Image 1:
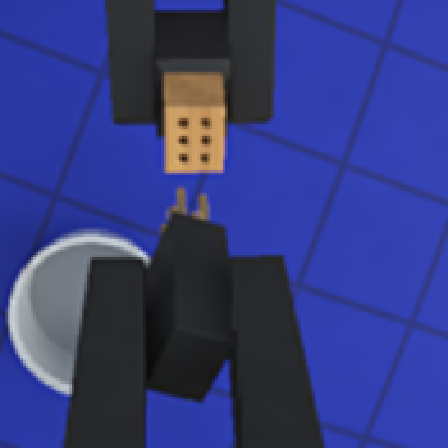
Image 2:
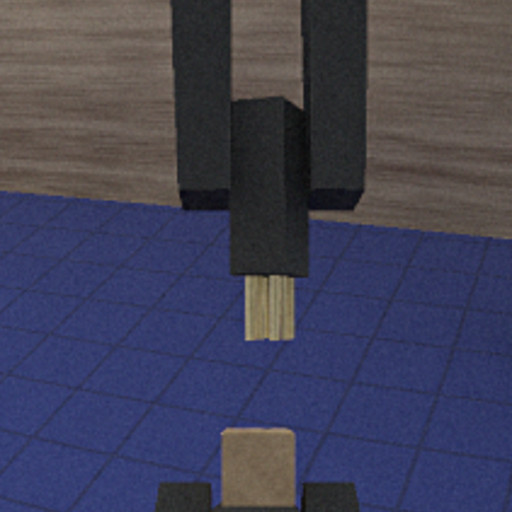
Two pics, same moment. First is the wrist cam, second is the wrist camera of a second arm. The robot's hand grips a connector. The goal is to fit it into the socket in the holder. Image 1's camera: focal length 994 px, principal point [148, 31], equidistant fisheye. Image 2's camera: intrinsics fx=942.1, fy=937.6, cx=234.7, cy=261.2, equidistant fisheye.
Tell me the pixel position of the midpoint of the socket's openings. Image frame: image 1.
[194, 141]
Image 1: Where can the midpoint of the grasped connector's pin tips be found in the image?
[183, 212]
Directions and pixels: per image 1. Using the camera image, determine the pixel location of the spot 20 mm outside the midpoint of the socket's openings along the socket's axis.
[198, 226]
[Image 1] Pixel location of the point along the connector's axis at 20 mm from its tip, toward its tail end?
[186, 298]
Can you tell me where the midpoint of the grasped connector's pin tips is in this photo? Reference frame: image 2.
[270, 339]
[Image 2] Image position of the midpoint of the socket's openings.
[257, 429]
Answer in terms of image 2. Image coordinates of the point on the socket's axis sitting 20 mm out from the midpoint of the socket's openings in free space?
[256, 284]
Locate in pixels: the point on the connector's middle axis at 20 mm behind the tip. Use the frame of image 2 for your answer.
[270, 198]
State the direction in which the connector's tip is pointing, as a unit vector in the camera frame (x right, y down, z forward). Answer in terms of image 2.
[0.00, 1.00, -0.05]
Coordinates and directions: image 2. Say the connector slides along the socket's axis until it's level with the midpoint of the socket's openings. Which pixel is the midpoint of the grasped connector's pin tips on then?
[271, 429]
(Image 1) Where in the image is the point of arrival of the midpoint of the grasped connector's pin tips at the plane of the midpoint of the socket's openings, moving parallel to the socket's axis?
[181, 160]
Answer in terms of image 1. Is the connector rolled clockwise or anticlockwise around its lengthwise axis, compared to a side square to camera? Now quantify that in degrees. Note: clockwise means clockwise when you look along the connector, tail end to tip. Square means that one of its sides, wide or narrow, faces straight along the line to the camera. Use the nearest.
23° clockwise
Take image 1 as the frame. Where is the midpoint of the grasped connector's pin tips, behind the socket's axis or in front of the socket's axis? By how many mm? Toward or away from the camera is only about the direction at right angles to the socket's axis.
3.7 mm behind
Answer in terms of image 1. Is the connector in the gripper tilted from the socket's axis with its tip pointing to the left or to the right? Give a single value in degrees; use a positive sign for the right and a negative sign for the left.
0
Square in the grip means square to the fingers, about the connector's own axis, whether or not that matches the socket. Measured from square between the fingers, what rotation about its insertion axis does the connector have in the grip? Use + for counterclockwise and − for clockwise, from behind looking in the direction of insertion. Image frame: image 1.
-21°
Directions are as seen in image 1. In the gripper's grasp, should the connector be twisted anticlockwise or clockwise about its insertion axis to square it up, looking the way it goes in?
Anticlockwise
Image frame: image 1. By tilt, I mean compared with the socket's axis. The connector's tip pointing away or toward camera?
away
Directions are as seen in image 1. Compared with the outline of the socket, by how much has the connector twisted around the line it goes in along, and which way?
Clockwise, 21°.
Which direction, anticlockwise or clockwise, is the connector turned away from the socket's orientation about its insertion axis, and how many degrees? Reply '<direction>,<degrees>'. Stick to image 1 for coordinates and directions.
clockwise,21
